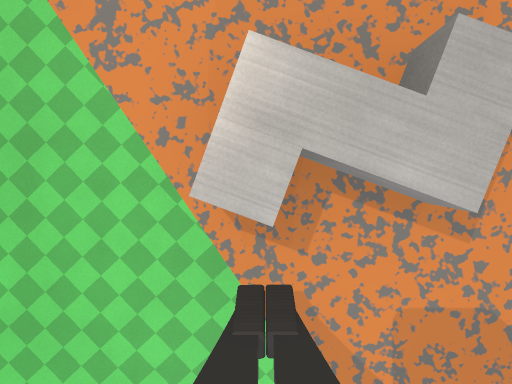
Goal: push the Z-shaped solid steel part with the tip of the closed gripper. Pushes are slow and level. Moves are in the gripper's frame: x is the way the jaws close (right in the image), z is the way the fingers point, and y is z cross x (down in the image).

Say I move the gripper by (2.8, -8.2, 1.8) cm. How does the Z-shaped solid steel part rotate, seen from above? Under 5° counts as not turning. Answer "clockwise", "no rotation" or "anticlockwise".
clockwise

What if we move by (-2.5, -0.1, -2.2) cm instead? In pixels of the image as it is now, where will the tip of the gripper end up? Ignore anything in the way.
(178, 332)
